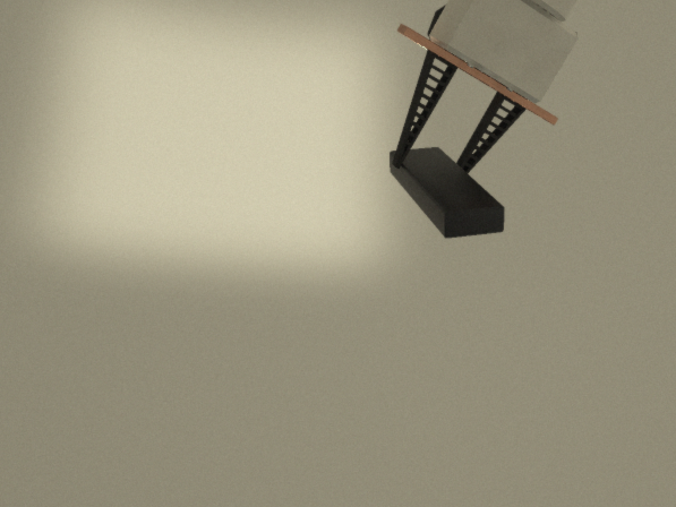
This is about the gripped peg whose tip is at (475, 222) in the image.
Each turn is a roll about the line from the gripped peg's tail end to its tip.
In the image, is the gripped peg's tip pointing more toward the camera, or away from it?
toward

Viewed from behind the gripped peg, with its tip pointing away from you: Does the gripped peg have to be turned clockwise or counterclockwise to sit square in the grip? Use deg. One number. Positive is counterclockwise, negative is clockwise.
32.0
